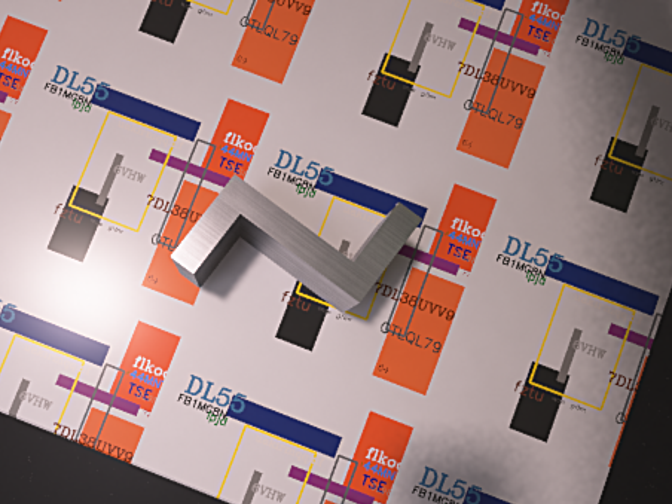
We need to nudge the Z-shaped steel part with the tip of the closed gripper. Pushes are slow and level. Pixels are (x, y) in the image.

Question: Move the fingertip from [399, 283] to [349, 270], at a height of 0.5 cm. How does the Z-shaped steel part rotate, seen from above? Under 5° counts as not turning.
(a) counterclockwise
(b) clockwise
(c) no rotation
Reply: c
